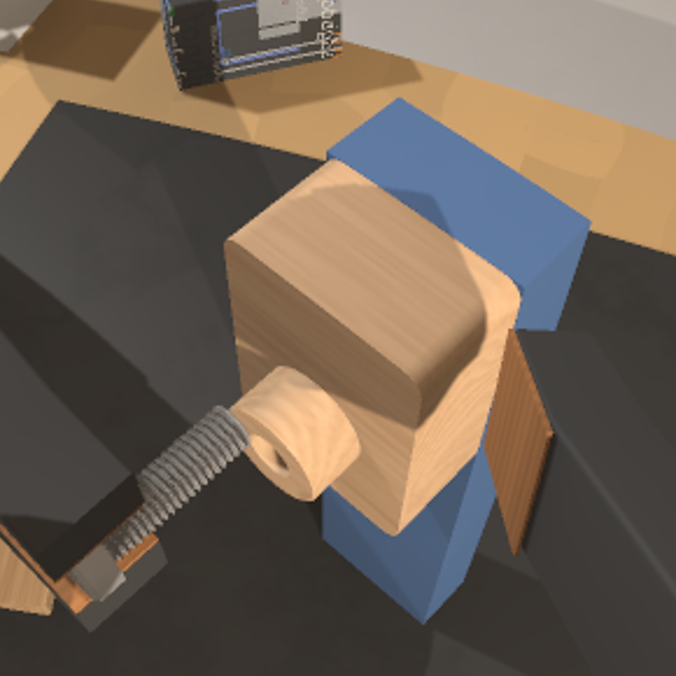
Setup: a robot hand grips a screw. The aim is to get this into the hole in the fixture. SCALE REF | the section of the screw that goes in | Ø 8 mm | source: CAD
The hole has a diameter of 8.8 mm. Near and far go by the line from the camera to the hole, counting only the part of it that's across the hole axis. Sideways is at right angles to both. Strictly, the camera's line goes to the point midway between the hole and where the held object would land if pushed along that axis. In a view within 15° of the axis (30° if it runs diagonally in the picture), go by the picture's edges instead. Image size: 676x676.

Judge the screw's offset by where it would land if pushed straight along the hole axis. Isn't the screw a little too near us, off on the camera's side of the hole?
Yes
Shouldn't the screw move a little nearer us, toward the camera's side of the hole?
No
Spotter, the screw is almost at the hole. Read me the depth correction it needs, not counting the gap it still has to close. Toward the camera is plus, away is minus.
-7 mm
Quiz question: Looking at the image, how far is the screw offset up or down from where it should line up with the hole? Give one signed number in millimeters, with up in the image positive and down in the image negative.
+7 mm
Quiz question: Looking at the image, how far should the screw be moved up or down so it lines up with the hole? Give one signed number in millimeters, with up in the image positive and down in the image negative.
-7 mm
